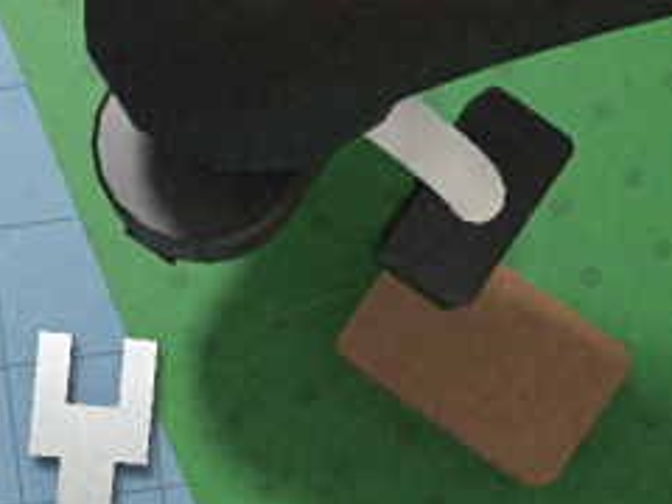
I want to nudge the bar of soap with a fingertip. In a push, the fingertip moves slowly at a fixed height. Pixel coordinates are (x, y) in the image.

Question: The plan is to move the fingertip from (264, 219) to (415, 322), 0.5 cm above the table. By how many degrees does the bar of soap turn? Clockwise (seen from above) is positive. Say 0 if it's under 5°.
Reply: 0
